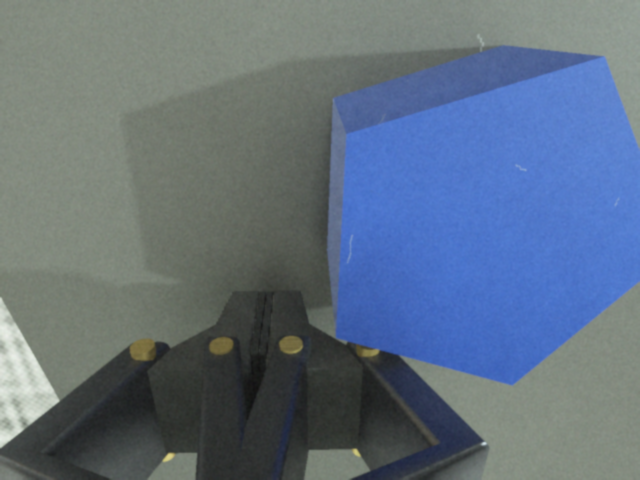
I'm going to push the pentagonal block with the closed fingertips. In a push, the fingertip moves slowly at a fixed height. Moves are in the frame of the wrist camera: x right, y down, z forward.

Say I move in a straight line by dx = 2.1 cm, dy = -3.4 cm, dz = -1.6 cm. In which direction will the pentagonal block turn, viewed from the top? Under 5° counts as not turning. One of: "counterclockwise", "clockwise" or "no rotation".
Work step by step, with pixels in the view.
The push goes from (268, 328) to (357, 187).
In the view, it goes mostly up.
The center of mass is at (460, 209). Projected to the push's height, it's at (445, 191).
The push's line passes left of the center of mass.
Pushing up, left of the center of mass, turns it clockwise.
Answer: clockwise
